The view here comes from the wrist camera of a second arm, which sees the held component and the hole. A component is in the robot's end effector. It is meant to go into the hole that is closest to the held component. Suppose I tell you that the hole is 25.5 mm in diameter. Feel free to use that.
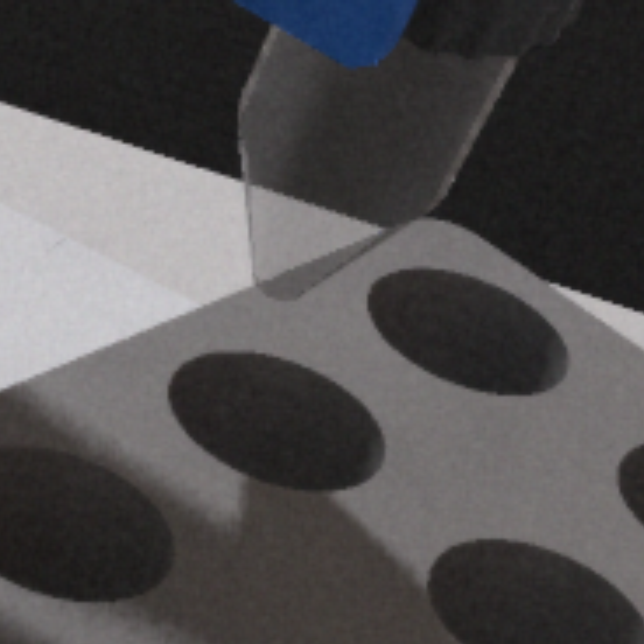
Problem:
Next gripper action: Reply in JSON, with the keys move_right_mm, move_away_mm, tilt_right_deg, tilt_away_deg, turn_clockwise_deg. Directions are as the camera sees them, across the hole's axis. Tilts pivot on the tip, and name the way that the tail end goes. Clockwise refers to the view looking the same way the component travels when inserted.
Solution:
{"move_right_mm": 5.6, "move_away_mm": -1.5, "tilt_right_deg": -3, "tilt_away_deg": 14, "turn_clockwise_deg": 0}
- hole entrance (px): (277, 419)
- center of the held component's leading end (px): (278, 280)
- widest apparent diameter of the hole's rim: 228 px
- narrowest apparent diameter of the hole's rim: 122 px
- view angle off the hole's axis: 58°
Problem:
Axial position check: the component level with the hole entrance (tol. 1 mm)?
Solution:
no
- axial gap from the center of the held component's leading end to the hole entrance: 0.0151 m
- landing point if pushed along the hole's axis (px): (233, 395)
